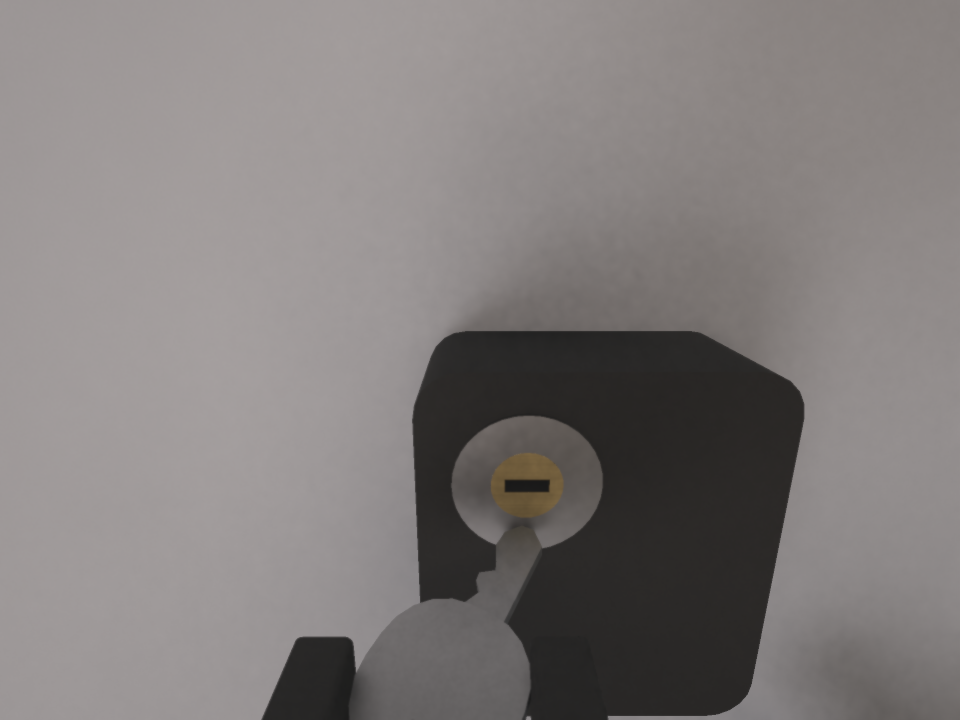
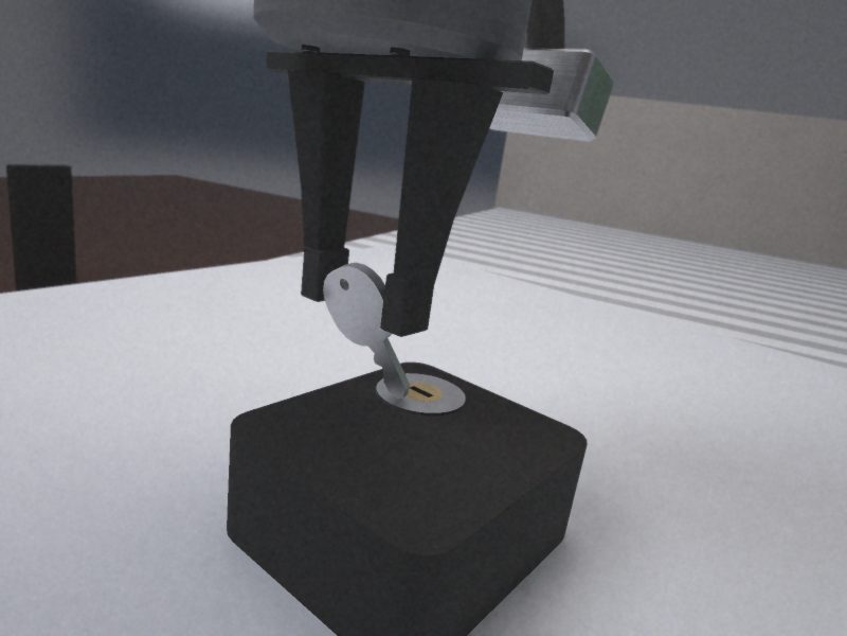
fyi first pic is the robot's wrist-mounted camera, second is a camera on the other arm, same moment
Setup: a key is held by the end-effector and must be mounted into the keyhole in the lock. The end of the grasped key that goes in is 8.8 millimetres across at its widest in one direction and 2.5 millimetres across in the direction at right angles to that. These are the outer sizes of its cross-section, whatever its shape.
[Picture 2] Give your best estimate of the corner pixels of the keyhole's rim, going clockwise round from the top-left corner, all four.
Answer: (408, 388), (413, 386), (434, 395), (428, 397)
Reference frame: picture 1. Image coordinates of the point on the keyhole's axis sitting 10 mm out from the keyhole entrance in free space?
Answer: (532, 514)
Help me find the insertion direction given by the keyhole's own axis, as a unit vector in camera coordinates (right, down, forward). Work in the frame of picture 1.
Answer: [0.00, -0.28, 0.96]
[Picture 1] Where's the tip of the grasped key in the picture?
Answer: (527, 531)
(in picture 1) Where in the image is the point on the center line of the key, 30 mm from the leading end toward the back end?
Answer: (452, 667)
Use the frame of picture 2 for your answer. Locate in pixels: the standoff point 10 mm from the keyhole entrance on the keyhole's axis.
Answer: (425, 364)
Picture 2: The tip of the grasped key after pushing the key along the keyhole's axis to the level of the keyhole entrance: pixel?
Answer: (402, 399)
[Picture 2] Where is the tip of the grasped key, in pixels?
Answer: (402, 396)
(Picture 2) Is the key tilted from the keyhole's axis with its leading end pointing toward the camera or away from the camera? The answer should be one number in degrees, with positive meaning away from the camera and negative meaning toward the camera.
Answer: -6
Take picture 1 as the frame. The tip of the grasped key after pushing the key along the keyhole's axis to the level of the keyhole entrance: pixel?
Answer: (527, 528)
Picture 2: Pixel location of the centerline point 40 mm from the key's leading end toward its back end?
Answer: (350, 286)
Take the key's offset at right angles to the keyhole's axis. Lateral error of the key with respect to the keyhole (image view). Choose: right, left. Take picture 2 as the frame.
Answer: Left
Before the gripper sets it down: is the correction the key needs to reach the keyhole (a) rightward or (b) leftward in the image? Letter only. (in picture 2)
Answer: a
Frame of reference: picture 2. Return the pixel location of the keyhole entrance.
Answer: (421, 391)
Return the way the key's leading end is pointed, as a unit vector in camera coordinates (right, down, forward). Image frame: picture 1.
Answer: [0.48, -0.48, 0.74]
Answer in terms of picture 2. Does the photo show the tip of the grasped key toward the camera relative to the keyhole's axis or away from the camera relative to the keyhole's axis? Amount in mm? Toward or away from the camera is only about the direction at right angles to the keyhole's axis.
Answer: toward, 8.2 mm
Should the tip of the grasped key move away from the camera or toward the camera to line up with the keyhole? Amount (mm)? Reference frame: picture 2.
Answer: away, 8.2 mm
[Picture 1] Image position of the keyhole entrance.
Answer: (527, 485)
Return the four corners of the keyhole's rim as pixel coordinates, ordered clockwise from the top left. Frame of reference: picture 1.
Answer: (504, 479), (549, 479), (549, 492), (504, 492)
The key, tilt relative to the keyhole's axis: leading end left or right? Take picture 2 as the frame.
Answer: right
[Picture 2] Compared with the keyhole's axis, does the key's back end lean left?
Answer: yes
